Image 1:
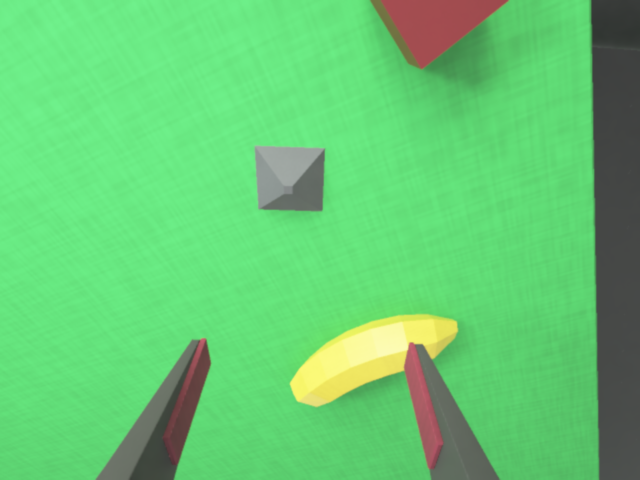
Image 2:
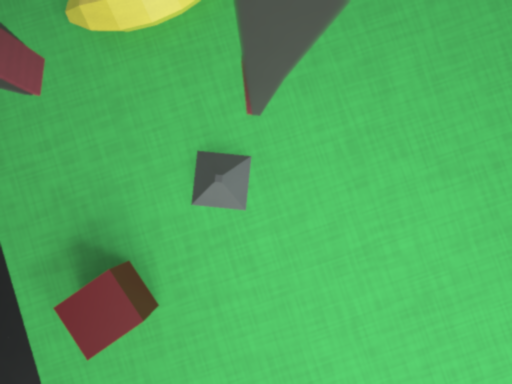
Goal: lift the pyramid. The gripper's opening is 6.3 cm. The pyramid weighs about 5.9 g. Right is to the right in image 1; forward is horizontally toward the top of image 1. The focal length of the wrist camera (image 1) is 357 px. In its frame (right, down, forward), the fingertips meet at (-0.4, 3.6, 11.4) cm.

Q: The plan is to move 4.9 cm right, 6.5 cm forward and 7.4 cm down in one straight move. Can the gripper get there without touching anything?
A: Yes

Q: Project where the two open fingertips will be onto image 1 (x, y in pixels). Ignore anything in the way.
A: (355, 96) and (510, 100)

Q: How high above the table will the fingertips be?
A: 2.6 cm

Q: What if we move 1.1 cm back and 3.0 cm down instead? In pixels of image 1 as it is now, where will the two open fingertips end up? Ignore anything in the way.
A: (233, 313) and (387, 316)

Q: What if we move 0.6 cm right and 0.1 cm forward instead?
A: (226, 348) and (423, 352)

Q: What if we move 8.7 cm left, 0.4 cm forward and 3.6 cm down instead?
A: (15, 272) and (172, 275)

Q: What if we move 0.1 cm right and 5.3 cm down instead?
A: (243, 257) and (383, 260)

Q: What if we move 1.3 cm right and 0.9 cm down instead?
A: (255, 329) and (439, 332)

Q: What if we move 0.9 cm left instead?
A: (181, 350) and (377, 354)
